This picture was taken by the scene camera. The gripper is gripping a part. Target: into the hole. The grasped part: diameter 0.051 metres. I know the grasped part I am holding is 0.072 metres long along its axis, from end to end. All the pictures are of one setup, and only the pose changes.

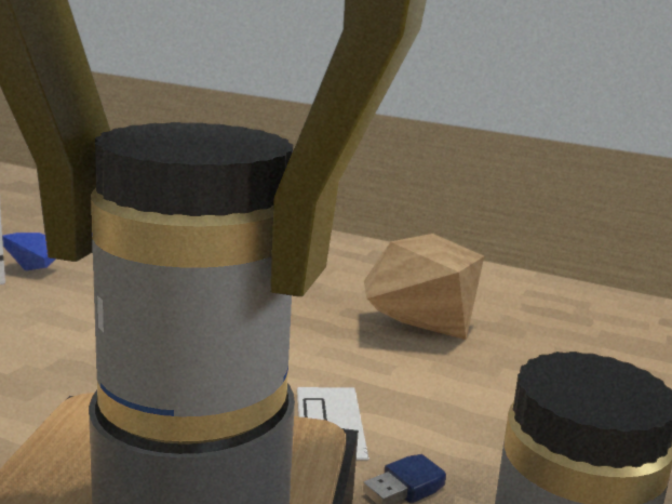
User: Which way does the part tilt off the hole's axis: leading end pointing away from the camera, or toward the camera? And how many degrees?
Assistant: 0°
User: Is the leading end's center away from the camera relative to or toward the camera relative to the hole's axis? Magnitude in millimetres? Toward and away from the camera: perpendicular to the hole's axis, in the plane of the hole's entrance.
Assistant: 0.0 mm
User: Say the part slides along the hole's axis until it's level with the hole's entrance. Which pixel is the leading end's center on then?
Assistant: x=194, y=399
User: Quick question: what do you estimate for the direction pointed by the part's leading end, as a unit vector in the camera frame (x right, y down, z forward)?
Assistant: [-0.08, 0.95, 0.31]
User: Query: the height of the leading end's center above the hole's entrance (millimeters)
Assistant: 1.1 mm

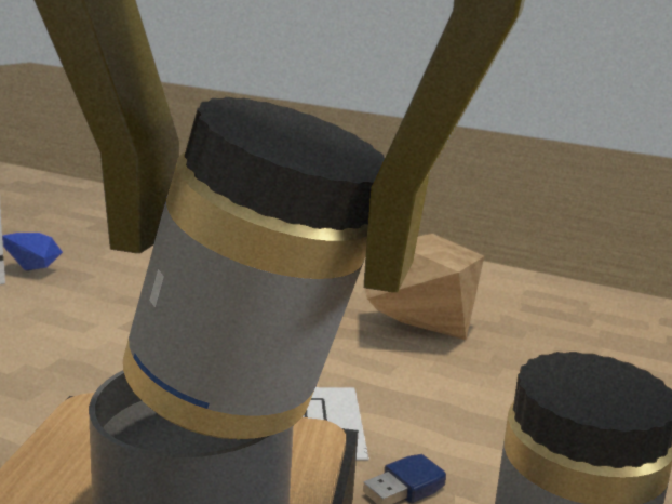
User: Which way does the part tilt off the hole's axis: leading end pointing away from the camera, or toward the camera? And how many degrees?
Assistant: Away, 7°
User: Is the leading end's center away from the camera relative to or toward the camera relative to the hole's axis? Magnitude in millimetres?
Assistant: Toward, 5.4 mm
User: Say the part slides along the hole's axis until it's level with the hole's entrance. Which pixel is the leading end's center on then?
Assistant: x=216, y=408
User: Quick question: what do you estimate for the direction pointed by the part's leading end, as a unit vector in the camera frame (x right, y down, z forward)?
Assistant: [-0.34, 0.87, 0.35]
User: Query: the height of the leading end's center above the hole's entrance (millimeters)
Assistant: 8.7 mm

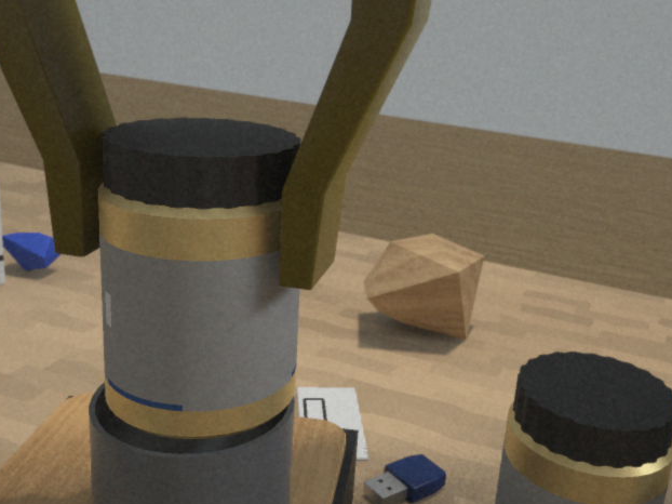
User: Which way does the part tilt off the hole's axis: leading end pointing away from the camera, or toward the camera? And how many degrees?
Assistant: 0°
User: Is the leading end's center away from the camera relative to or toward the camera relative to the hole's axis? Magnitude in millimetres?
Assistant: Toward, 1.0 mm
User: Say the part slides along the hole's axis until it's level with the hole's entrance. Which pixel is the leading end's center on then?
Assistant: x=202, y=401
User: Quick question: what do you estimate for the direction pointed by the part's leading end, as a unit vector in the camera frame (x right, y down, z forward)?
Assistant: [-0.07, 0.95, 0.30]
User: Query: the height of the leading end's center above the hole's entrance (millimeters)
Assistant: 2.8 mm

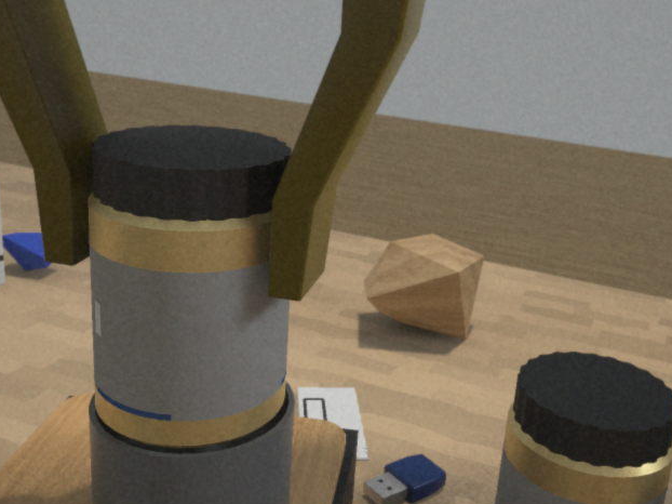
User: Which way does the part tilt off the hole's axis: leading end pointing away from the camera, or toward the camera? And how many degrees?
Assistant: 0°
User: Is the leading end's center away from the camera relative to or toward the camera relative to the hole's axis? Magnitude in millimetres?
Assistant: Toward, 0.4 mm
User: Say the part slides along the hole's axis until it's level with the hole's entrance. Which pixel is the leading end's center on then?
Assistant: x=192, y=400
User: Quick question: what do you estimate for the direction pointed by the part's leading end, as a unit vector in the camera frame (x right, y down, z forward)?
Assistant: [-0.08, 0.95, 0.31]
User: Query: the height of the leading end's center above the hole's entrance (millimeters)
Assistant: 0.3 mm
